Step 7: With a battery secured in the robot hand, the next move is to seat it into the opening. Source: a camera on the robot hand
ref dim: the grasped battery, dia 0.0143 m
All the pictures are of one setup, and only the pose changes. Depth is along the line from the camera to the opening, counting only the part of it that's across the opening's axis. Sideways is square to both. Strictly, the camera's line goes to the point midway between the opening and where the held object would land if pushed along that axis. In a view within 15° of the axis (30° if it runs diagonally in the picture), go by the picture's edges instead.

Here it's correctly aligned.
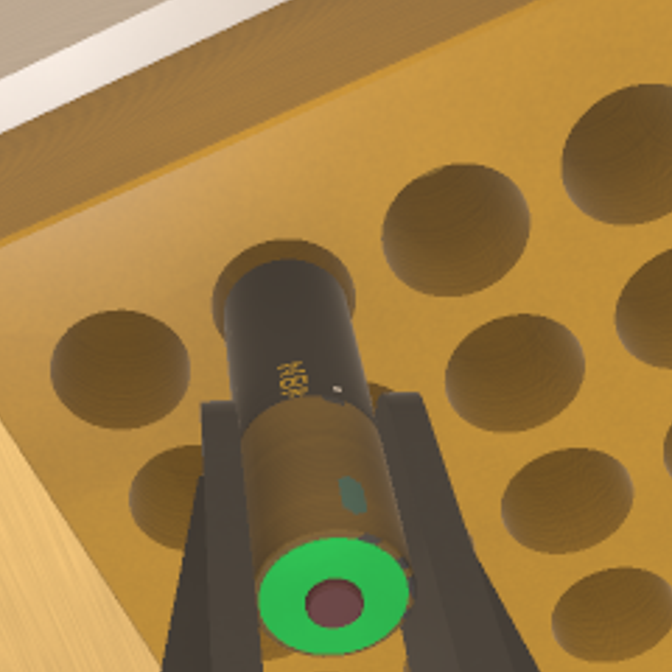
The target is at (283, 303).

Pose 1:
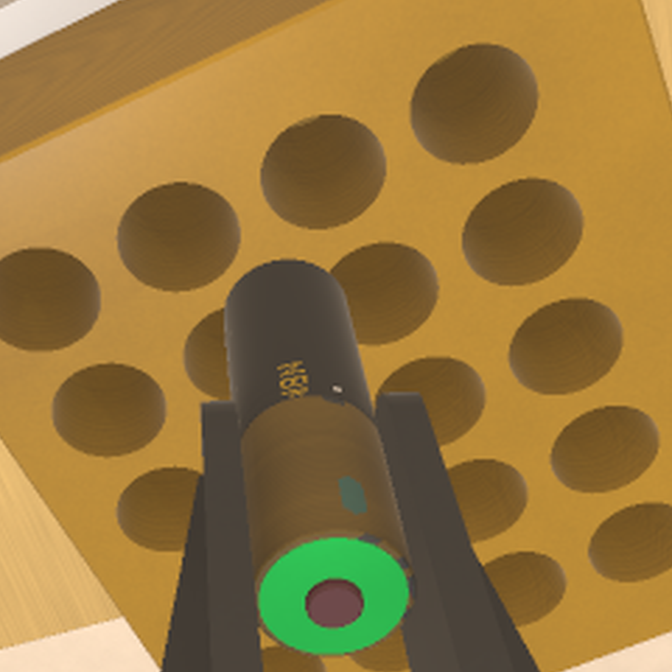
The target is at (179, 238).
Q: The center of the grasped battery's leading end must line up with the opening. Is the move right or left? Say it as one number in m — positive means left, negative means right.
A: +0.011
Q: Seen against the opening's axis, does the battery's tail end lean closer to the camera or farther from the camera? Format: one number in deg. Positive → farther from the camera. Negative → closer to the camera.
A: -3
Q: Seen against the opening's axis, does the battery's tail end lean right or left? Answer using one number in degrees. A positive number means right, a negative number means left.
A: -3
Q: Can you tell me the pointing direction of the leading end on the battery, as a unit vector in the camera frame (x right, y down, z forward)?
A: [-0.01, -0.52, 0.85]

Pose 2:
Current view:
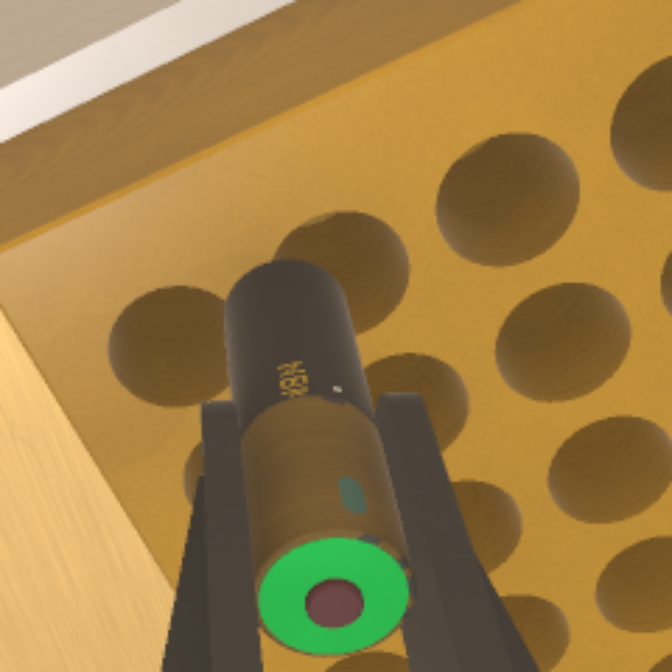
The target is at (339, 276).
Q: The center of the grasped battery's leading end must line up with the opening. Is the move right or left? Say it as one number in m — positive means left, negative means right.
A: -0.007
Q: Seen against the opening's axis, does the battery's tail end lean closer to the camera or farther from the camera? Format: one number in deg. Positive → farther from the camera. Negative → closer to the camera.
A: +1
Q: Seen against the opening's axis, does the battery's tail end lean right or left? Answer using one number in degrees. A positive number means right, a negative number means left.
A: -3
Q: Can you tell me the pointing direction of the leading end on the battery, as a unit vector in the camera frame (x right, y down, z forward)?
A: [-0.01, -0.52, 0.85]

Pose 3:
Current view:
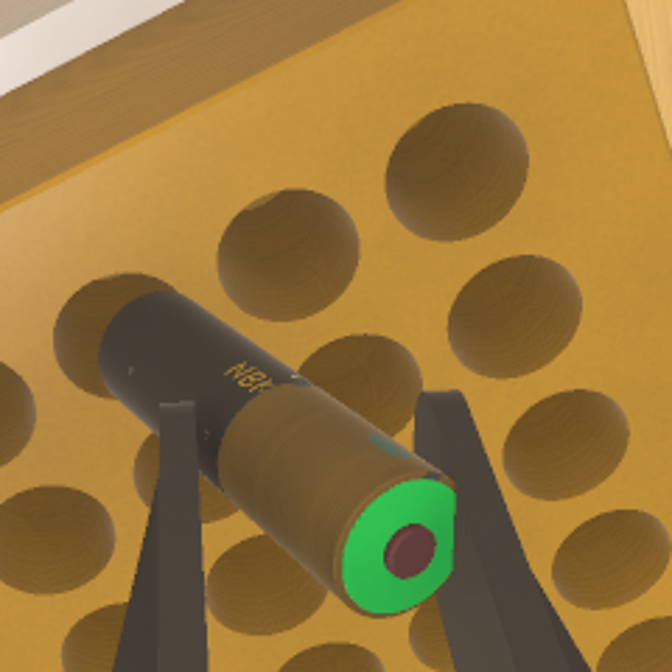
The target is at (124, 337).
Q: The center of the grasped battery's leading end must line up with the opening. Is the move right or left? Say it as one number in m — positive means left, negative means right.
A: +0.003
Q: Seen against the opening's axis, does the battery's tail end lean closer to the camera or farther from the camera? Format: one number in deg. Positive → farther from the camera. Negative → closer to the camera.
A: -2
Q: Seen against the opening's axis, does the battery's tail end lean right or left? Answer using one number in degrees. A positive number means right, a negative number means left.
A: +19
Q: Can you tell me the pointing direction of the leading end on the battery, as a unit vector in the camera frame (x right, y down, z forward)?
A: [-0.44, -0.35, 0.82]

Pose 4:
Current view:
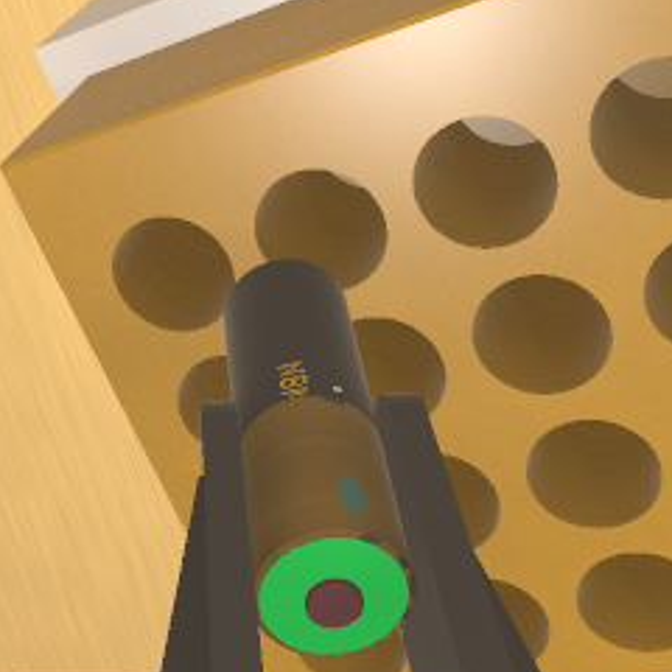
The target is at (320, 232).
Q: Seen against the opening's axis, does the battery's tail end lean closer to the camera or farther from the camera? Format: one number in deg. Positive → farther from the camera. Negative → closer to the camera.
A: -7
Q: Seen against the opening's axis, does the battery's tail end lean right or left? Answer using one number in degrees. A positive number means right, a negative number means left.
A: +17
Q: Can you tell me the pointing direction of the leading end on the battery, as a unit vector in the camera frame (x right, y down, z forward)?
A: [-0.01, -0.52, 0.85]

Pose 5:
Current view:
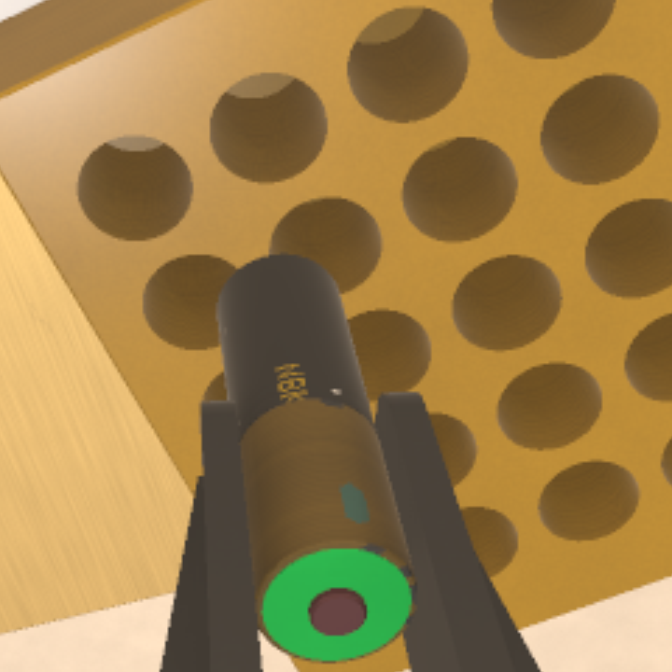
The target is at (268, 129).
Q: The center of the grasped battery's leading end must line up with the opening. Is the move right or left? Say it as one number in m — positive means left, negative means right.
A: -0.003
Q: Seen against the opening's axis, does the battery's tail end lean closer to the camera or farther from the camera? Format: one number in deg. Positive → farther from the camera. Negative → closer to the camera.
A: +2
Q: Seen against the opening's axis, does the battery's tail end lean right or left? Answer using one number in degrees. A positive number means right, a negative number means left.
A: +1
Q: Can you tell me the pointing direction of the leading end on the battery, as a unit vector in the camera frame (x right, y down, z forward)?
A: [-0.04, -0.55, 0.83]

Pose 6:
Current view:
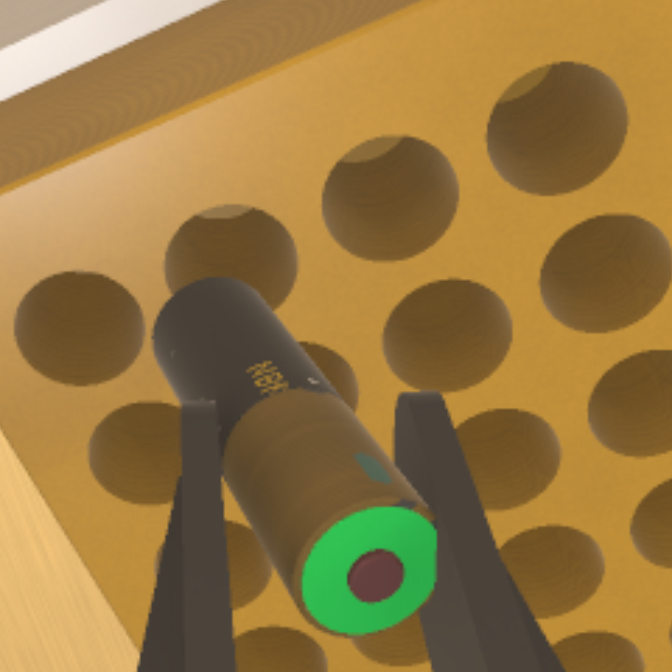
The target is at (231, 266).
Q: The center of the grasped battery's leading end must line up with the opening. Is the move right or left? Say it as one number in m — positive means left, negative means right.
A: -0.003
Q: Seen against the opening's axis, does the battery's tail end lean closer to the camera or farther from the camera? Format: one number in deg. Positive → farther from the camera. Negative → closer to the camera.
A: -2
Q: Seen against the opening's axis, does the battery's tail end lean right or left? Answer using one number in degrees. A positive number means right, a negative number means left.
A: +14
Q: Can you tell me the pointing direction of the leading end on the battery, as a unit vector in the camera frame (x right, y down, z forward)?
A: [-0.25, -0.43, 0.87]
